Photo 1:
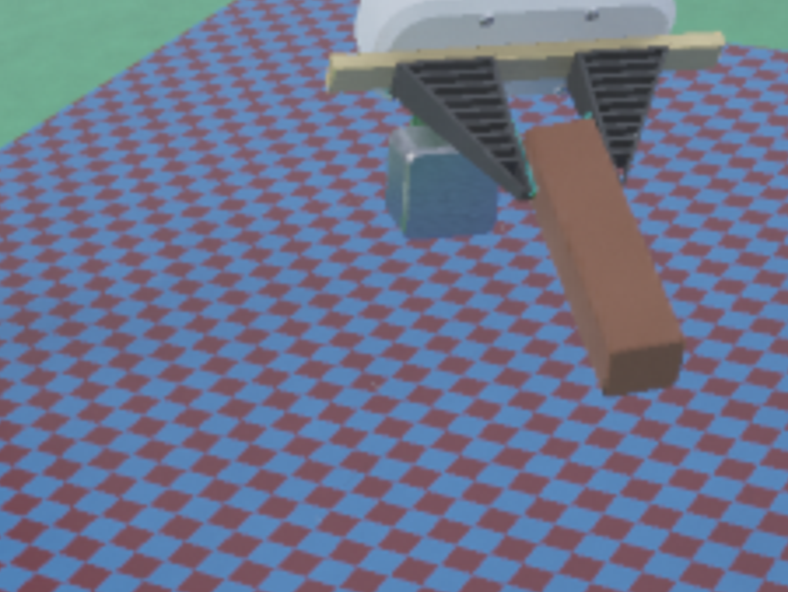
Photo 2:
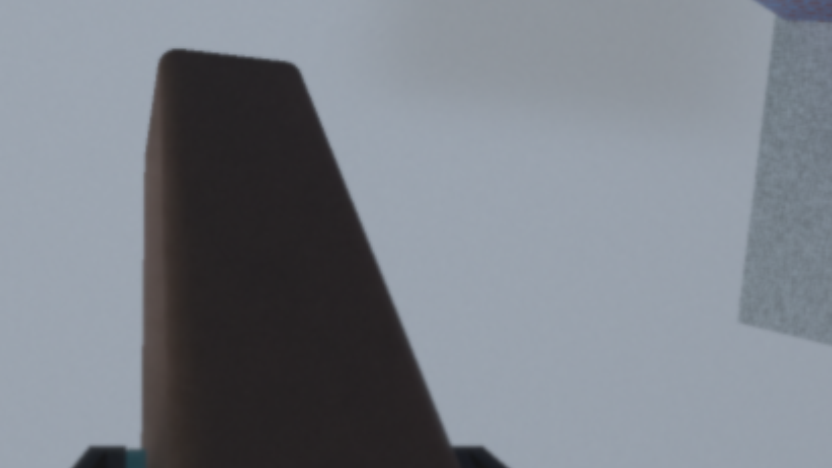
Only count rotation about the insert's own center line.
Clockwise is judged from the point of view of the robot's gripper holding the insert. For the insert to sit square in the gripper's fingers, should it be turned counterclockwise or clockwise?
Counterclockwise
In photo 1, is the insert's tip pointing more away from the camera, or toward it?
Toward
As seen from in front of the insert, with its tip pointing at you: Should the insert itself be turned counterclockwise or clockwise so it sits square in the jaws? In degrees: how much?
7 deg clockwise
